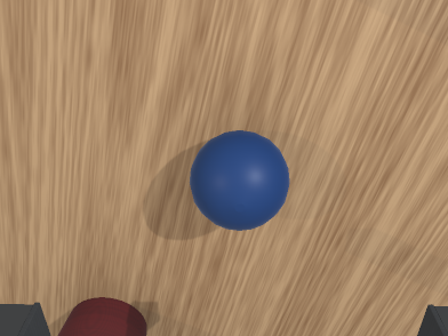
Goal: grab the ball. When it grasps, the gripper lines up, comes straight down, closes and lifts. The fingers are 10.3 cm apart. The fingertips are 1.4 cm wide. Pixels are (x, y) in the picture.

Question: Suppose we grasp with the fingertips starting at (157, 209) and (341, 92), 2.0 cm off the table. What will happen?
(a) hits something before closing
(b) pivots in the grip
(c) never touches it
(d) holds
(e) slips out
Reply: d
